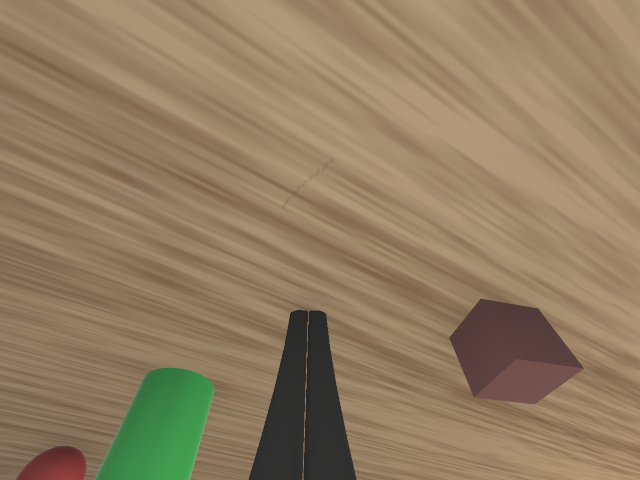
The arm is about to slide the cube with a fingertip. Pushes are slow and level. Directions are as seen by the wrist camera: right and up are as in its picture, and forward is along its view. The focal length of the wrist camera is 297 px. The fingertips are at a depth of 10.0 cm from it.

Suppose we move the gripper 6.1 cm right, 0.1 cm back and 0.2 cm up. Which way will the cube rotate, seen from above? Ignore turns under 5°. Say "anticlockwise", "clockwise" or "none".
clockwise
